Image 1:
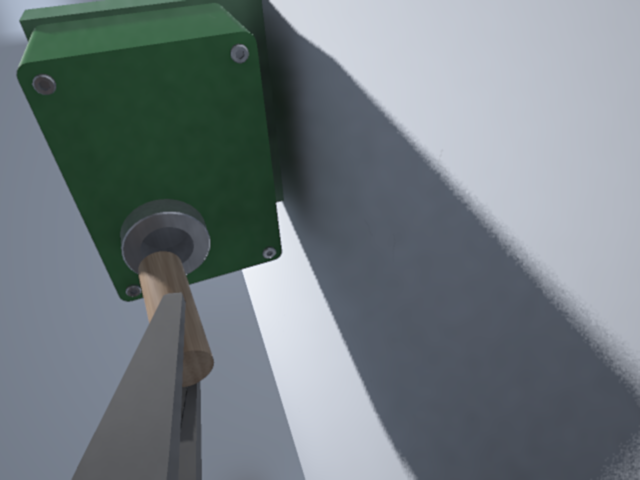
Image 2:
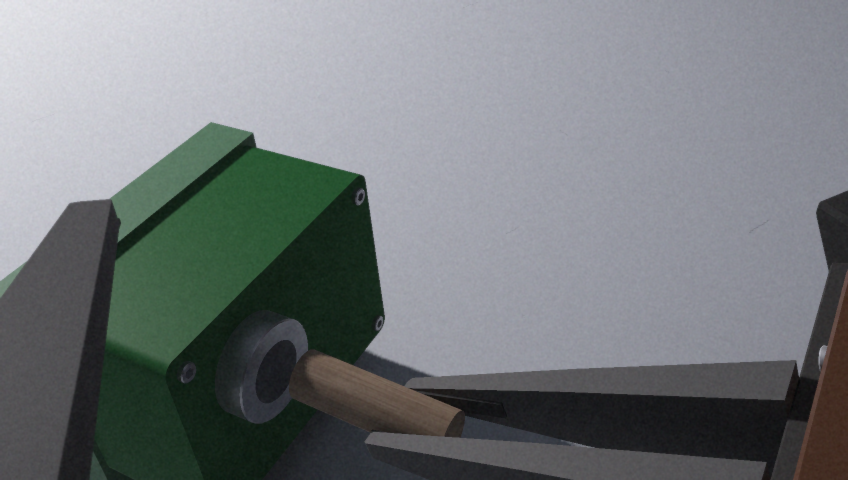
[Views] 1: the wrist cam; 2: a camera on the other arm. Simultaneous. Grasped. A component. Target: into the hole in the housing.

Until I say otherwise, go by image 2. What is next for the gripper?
Tilt the component's back end 2.6° toward the viewer, pivoting on its tip. Shift the component 1.9 mm toward the bottom of the picture and 2.7 mm away from the viewer. Then slide it straight in.
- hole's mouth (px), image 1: (167, 248)
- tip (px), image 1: (160, 268)
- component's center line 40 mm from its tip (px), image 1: (187, 366)
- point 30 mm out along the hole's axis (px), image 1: (180, 311)
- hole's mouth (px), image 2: (276, 371)
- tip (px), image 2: (304, 374)
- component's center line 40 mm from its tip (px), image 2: (449, 435)
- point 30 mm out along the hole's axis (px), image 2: (377, 411)
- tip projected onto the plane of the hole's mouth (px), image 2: (274, 362)
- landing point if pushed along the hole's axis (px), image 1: (157, 250)

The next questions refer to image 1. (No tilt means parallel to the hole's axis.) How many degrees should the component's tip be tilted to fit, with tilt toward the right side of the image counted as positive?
3.1°

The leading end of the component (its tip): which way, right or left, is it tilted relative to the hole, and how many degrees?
Left, 3.1°
